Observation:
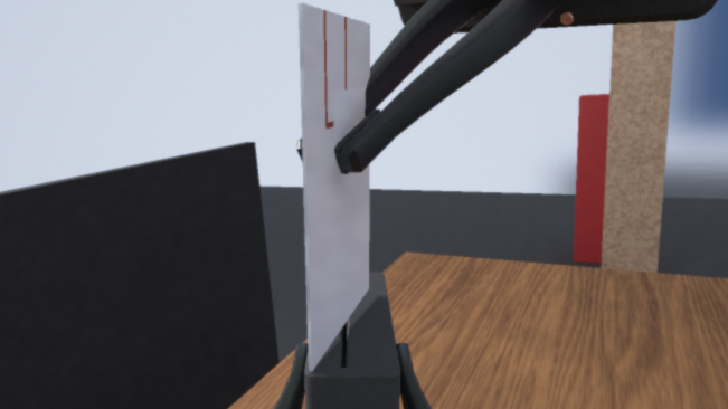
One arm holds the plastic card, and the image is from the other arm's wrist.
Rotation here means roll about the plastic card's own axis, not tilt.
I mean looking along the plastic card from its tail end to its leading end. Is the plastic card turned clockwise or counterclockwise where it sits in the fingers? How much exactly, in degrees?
counterclockwise, 24 deg
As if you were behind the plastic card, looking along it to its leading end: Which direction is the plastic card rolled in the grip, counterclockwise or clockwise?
counterclockwise
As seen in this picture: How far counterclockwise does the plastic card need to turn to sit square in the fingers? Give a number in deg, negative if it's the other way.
-24
